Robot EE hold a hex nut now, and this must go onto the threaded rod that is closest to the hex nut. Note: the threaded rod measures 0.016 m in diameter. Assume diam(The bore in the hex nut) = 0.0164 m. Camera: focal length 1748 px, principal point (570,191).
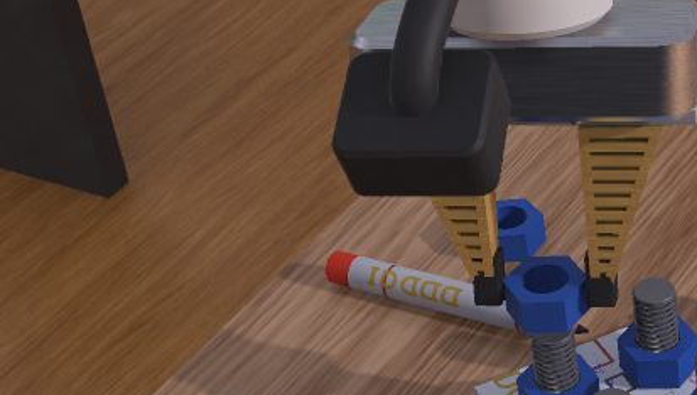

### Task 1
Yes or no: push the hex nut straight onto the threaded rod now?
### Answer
Yes. It's lined up and straight, so slide it straight on.
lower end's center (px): (548,309)
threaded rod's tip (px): (551,329)
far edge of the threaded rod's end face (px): (549,316)
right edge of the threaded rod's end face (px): (571,327)
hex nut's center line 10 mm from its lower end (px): (546,287)
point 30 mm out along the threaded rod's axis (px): (542,261)
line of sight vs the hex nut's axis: 51.6°
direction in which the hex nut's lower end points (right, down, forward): [0.09, 0.82, 0.57]
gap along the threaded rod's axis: 8.8 mm
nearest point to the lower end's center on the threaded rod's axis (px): (548,309)
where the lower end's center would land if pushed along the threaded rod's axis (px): (551,329)
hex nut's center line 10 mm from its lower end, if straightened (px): (546,287)
